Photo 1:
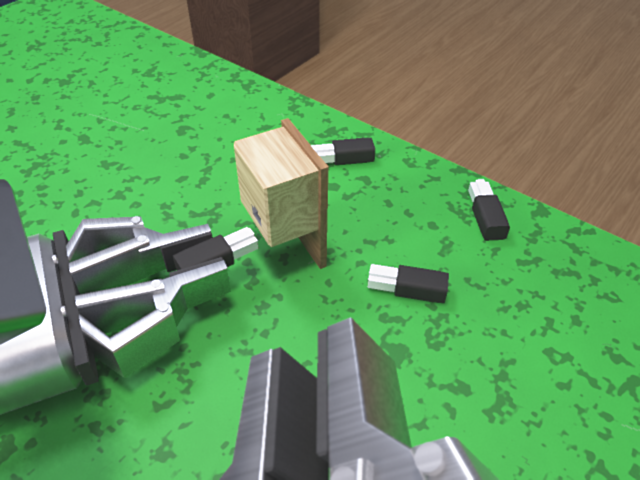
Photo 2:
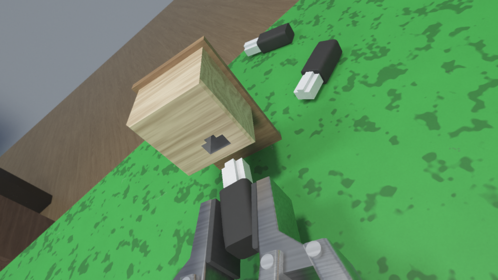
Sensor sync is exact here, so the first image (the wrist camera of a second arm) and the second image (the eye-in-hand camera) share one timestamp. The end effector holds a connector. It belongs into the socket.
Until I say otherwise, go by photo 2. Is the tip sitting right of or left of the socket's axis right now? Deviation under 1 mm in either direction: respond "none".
Right

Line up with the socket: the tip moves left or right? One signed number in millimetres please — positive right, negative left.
-9

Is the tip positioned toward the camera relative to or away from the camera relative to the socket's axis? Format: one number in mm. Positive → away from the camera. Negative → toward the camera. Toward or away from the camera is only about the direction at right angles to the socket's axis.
11

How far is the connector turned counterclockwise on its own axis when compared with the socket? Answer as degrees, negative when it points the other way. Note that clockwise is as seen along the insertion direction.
0.0

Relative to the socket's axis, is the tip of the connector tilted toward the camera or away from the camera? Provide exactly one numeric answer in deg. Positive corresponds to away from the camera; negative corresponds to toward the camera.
2.6

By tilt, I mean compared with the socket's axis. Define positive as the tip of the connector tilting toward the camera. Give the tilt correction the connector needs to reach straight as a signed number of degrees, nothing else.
2.6

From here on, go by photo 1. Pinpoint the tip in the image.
(252,237)

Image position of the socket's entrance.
(256,215)

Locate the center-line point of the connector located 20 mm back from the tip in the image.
(219,252)

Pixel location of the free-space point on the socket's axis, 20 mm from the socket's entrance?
(220,228)

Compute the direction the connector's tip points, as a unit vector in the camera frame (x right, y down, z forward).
[0.84, -0.39, 0.37]

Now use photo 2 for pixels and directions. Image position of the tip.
(235,166)

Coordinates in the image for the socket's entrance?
(216,144)

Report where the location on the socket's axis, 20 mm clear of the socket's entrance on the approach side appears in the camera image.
(215,177)

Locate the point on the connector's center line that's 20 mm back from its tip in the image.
(240,199)

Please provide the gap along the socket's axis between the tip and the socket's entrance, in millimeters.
4

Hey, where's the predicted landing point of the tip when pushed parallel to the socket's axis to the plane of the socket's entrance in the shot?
(235,161)

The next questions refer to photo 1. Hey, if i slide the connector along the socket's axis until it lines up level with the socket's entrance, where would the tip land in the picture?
(259,235)

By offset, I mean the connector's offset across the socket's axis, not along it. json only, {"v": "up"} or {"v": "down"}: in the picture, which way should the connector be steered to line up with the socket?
{"v": "up"}

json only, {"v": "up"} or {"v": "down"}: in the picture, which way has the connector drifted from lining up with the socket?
{"v": "down"}
